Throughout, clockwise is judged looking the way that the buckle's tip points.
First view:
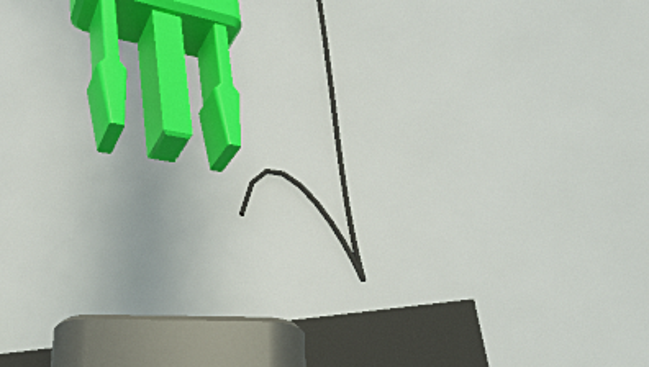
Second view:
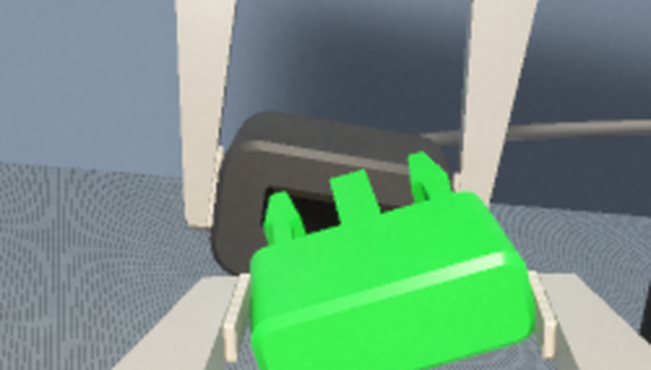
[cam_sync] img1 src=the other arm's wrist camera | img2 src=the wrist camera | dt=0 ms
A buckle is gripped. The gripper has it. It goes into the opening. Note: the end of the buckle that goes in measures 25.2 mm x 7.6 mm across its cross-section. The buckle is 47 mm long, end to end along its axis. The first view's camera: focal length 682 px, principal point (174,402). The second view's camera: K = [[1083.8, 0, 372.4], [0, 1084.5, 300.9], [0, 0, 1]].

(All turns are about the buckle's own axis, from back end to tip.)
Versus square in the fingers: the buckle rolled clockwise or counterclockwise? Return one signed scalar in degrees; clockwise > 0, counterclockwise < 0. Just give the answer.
-14.1
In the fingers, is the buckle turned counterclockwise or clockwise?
Counterclockwise
